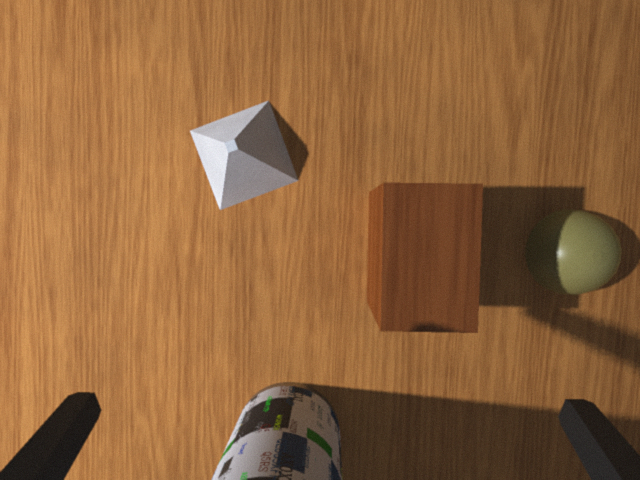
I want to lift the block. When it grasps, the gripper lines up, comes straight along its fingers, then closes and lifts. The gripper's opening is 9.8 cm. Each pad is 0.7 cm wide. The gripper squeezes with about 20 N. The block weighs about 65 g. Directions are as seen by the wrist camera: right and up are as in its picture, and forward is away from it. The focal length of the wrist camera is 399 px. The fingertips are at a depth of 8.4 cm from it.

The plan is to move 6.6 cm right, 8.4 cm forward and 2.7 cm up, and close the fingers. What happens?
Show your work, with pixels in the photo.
Open fingertips: (364, 257) and (598, 259)
Their height above the table: 3.2 cm
Way in: clear.
The fingers overlap it by 2.5 cm from their tips.
Width at the pads: 3.6 cm
Once gripped, the pads press on it head-on.
Weight: about 65 g
Center of mass: (415, 252)
The pads can hold that.
Answer: It's held firmly, and lifts cleanly.
